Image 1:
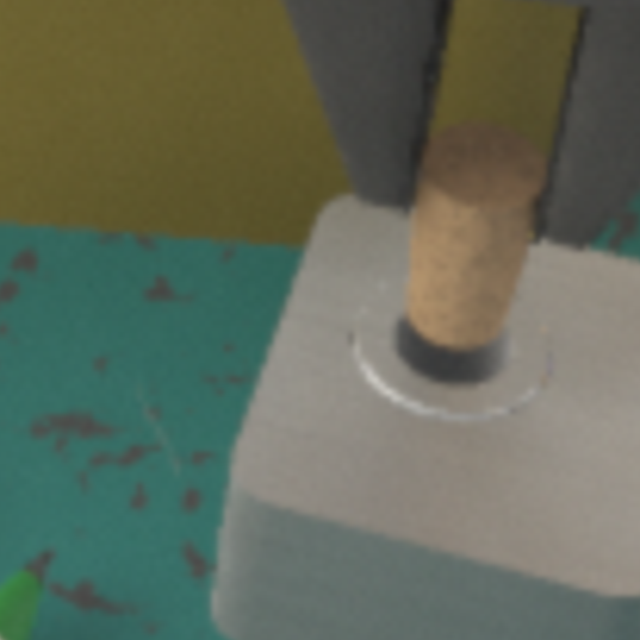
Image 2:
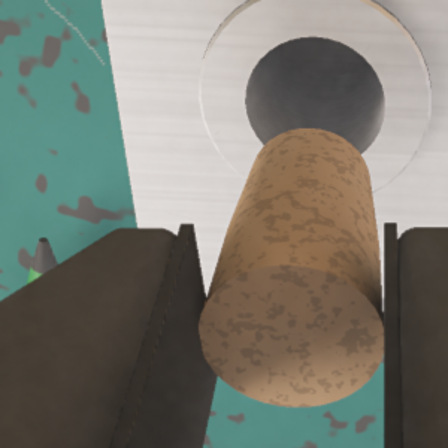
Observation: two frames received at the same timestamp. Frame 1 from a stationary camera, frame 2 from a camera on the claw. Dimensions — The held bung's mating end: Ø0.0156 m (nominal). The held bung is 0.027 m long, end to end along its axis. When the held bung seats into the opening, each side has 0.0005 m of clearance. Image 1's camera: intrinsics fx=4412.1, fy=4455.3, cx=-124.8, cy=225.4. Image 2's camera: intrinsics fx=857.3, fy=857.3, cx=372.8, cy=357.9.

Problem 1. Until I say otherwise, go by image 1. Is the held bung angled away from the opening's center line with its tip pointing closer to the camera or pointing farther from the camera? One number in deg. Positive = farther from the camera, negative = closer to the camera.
0
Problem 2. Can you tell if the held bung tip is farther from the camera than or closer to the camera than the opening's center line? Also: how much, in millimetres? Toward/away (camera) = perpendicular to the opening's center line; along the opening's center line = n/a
closer, 4.4 mm
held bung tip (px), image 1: (456, 311)
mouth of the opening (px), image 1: (452, 342)
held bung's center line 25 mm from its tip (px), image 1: (482, 178)
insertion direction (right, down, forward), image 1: [-0.04, 0.71, 0.70]
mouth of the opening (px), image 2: (315, 106)
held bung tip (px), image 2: (310, 183)
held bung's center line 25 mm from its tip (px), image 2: (294, 325)
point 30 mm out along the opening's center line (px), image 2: (296, 252)
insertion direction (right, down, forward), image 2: [0.01, -0.67, 0.75]
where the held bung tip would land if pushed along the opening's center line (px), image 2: (316, 140)
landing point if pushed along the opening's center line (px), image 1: (446, 364)
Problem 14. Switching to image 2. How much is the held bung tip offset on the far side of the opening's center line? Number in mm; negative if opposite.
4.3
